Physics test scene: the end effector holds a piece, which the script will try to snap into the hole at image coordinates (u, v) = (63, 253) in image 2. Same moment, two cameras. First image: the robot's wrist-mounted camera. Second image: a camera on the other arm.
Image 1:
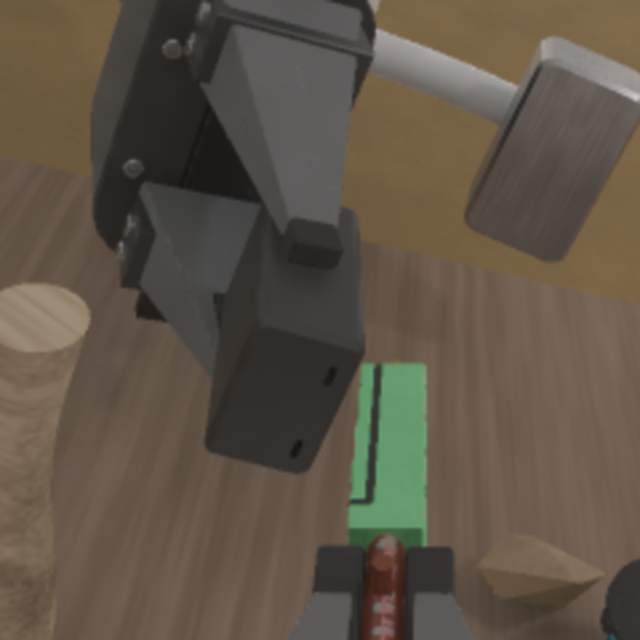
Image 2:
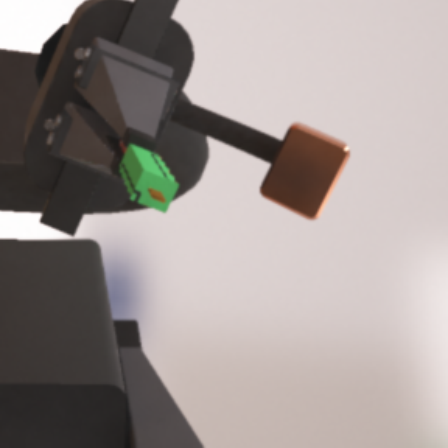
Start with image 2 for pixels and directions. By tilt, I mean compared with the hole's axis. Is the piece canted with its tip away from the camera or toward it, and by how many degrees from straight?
Tip toward the camera, 5°
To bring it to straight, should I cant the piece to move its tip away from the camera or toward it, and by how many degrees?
Tip away from the camera, 5°
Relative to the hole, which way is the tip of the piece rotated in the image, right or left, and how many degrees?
Right, 2 degrees
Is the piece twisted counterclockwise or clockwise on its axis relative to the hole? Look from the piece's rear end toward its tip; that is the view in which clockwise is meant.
counterclockwise
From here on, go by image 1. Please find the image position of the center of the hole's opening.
(330, 376)
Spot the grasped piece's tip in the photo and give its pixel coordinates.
(394, 369)
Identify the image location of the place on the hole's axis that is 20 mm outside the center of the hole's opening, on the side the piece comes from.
(330, 460)
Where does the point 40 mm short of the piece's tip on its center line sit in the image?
(384, 603)
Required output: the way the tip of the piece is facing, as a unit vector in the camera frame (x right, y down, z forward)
[0.02, -0.42, 0.91]
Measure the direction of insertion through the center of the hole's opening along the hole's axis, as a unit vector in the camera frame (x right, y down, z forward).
[-0.06, -0.44, 0.90]
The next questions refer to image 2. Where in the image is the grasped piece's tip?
(158, 198)
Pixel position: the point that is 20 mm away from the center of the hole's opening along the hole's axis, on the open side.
(61, 212)
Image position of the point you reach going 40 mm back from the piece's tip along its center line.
(135, 155)
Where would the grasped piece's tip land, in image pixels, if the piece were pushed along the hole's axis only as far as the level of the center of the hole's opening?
(181, 254)
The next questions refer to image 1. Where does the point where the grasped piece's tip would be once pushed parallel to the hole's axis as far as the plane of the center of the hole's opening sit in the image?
(385, 260)
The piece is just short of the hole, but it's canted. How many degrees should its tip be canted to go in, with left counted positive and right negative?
+5°
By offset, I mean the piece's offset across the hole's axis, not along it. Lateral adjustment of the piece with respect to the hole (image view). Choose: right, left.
Left
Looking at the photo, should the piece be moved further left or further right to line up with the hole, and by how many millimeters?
Further left, 10 mm
